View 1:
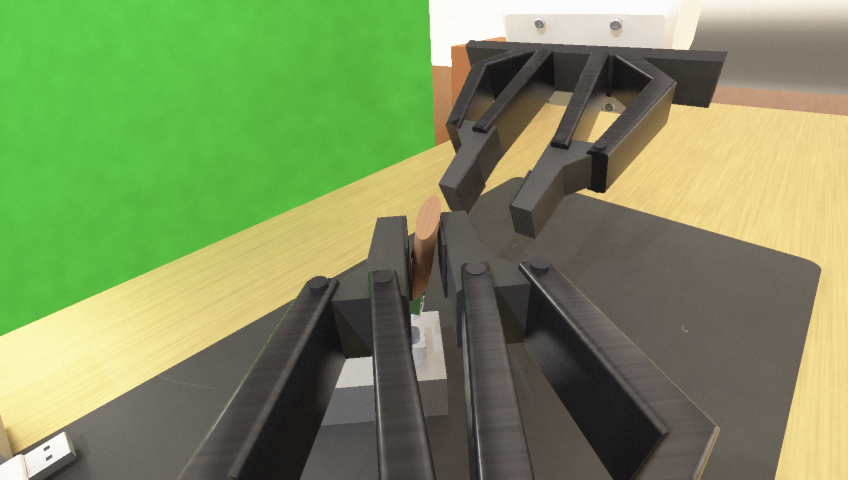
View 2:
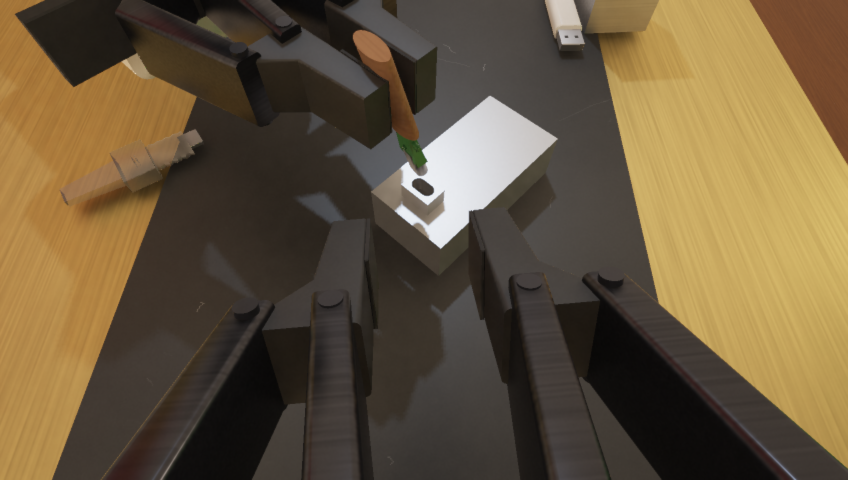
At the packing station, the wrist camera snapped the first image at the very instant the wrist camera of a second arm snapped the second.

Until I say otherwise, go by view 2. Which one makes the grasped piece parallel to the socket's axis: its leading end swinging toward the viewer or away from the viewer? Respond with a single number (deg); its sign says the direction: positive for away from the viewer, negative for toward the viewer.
4

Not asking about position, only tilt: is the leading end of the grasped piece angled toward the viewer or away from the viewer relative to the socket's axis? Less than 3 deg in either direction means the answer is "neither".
toward

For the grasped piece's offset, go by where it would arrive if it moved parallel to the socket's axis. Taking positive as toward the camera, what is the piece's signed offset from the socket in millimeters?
+1.6 mm

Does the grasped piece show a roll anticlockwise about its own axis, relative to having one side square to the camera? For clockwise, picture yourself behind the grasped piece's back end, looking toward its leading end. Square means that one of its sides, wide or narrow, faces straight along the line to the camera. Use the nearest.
yes

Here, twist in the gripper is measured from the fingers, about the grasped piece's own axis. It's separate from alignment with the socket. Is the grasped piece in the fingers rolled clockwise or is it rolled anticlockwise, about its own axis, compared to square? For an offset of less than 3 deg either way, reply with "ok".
clockwise

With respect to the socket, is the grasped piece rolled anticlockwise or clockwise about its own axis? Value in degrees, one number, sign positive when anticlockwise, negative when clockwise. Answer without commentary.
-15

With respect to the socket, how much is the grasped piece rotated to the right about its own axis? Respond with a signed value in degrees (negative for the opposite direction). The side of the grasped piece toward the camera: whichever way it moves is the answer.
-15

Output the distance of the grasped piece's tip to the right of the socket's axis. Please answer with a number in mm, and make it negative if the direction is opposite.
-1.4

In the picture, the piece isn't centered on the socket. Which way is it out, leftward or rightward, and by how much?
Leftward, 1.4 mm
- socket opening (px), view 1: (413, 334)
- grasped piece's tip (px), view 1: (416, 310)
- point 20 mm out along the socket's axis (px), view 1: (409, 296)
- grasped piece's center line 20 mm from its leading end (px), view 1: (420, 277)
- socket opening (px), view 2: (422, 187)
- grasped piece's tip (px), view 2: (419, 168)
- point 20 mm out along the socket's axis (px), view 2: (423, 150)
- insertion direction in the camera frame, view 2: [-0.01, 0.51, 0.86]
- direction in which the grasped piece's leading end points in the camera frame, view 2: [0.25, 0.55, 0.80]
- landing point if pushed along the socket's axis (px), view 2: (419, 190)
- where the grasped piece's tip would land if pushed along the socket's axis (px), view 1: (418, 334)
